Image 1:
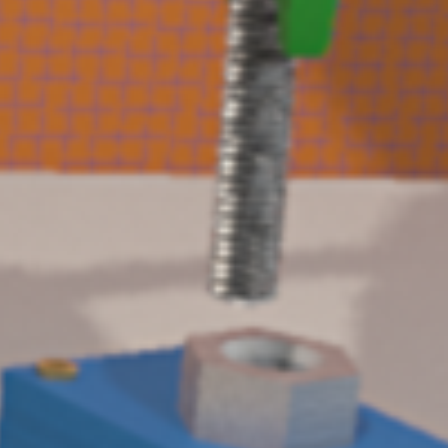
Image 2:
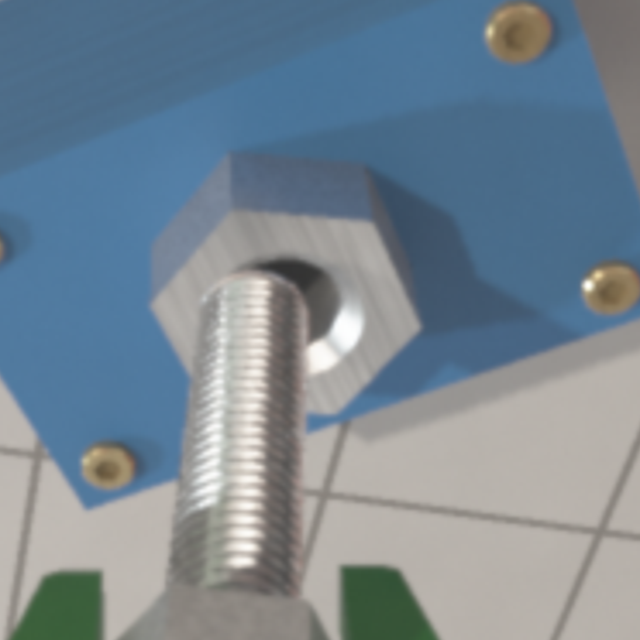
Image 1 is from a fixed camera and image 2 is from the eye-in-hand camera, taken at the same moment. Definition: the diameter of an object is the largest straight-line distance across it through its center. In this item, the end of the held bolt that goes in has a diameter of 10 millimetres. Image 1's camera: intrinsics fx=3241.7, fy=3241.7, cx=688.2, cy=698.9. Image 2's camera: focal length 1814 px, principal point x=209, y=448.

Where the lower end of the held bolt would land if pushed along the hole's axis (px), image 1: x=234, y=361
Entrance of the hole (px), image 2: x=286, y=316
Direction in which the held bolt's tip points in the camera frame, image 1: [-0.14, 0.89, 0.44]
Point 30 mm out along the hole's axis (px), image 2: x=301, y=523
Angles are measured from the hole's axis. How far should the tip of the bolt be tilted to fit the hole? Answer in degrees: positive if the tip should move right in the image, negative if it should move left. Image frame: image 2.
-4°
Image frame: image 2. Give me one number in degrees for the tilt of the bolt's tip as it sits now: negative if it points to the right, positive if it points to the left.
-4°
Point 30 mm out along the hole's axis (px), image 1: x=299, y=143
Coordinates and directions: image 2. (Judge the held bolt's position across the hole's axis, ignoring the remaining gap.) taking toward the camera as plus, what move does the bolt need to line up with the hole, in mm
-6.9 mm
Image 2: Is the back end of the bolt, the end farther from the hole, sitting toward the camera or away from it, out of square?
Toward the camera
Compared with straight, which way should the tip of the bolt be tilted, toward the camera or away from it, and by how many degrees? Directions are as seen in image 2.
Toward the camera, 4°
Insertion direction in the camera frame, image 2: [-0.01, -0.62, 0.78]
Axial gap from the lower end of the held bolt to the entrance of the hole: 9.6 mm
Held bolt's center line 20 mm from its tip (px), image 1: x=253, y=152
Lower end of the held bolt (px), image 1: x=242, y=294
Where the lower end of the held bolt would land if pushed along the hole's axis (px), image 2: x=250, y=257
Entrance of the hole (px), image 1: x=273, y=354
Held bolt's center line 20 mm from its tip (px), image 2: x=244, y=445
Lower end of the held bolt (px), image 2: x=253, y=316
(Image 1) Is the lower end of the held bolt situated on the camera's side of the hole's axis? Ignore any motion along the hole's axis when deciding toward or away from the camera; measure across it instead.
Yes
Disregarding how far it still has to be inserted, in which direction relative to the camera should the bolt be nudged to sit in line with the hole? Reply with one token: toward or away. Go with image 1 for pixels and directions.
away
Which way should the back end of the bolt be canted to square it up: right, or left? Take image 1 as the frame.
It should be canted right.
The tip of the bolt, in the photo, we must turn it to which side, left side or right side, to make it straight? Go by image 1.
left
